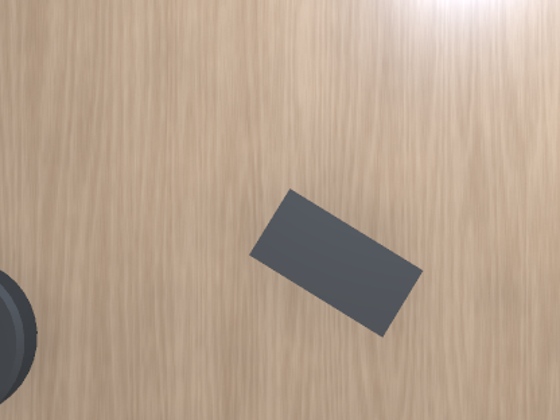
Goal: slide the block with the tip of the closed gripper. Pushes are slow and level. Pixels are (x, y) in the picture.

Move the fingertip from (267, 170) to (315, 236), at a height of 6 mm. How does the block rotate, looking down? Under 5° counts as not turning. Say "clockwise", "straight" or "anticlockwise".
straight
